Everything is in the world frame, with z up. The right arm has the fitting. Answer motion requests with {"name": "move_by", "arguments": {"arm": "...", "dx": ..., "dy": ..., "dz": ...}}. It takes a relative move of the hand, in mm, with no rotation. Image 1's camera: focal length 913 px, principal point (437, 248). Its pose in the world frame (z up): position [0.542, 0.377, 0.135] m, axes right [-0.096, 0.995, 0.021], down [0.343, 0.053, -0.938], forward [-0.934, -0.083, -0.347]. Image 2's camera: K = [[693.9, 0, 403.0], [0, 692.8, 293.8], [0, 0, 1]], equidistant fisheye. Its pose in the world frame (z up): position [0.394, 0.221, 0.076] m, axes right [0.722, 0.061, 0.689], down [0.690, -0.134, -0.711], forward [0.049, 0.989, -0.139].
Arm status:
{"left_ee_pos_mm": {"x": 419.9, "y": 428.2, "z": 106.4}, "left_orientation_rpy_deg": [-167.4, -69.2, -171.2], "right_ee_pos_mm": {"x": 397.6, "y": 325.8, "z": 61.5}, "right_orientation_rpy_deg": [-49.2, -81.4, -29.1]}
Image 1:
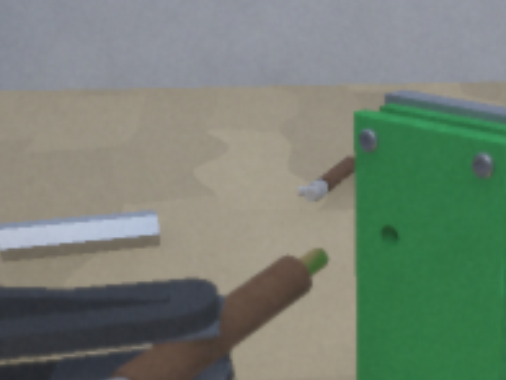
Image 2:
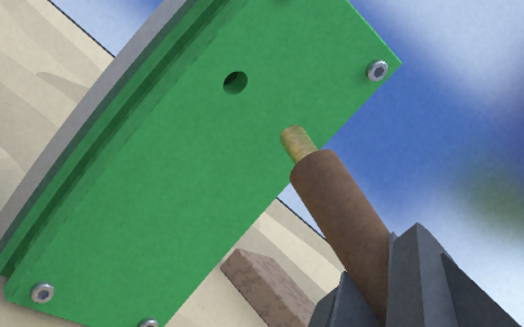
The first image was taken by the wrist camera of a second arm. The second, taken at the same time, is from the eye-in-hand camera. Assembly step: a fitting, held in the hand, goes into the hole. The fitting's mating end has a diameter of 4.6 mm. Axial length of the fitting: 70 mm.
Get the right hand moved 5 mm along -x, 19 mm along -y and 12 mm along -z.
{"name": "move_by", "arguments": {"arm": "right", "dx": -5.0, "dy": -19.0, "dz": -12.0}}
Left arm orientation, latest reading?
[-167.4, -69.2, -171.2]
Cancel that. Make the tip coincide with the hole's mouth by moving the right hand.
{"name": "move_by", "arguments": {"arm": "right", "dx": -17.8, "dy": 11.8, "dz": -1.1}}
